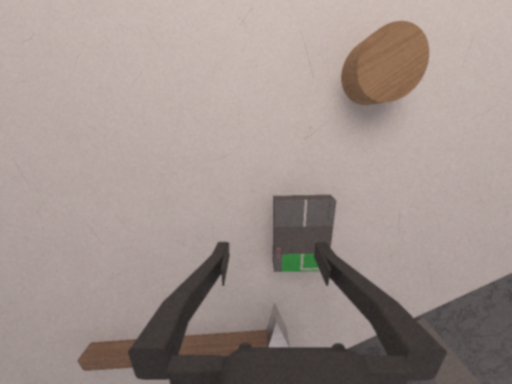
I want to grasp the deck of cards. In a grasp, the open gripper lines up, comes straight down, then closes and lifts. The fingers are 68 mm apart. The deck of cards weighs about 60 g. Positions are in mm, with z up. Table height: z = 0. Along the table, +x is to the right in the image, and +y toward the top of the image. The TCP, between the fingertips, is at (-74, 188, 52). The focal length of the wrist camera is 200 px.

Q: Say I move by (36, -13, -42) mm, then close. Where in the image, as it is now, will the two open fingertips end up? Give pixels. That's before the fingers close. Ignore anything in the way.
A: (270, 234) and (337, 235)

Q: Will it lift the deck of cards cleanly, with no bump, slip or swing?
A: Yes.
